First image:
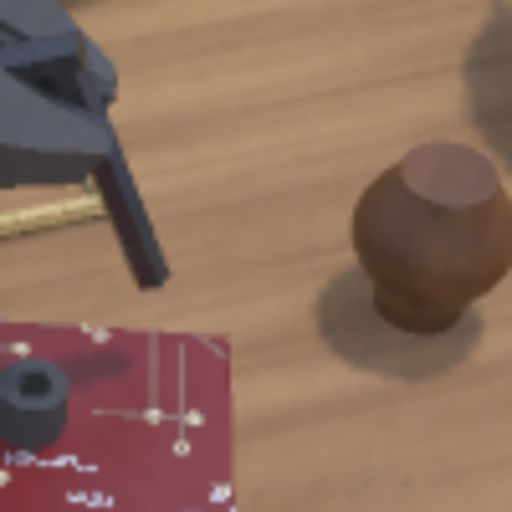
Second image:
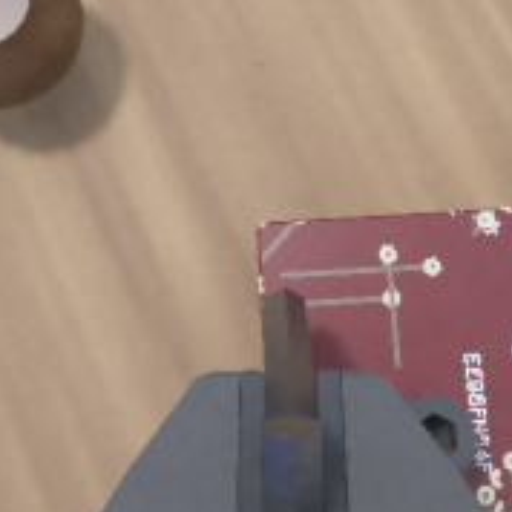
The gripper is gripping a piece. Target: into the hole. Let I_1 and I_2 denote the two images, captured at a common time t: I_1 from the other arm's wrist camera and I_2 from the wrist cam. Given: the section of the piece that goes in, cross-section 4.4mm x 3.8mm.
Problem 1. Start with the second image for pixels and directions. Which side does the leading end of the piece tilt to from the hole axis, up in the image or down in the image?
Up
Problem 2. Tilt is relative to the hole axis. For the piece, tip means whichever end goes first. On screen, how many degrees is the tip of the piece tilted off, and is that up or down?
22°, up
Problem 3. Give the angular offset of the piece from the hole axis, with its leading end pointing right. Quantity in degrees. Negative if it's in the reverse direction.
-1
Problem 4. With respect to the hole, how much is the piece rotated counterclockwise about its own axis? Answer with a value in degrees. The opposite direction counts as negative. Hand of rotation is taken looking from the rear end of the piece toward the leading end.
-3
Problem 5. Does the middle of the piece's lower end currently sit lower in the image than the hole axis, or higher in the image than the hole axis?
Higher
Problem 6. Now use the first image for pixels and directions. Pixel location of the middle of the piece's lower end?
[152, 279]
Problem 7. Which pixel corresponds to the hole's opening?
[33, 384]
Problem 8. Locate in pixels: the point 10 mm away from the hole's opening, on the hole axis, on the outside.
[39, 318]
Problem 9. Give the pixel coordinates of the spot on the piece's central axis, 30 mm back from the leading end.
[70, 74]
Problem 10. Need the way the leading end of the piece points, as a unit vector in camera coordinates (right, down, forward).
[0.32, 0.64, 0.70]
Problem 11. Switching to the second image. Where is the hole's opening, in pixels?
[435, 437]
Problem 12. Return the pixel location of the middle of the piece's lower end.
[284, 308]
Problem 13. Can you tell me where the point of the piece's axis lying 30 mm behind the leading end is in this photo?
[292, 441]
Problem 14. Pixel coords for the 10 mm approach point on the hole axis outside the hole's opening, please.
[449, 441]
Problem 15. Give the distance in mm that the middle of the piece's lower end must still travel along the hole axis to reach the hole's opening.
3.8 mm
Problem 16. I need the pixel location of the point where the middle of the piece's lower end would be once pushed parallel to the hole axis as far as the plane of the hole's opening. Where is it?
[284, 311]
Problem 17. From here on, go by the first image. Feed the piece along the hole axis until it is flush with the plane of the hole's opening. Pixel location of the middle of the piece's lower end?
[149, 304]
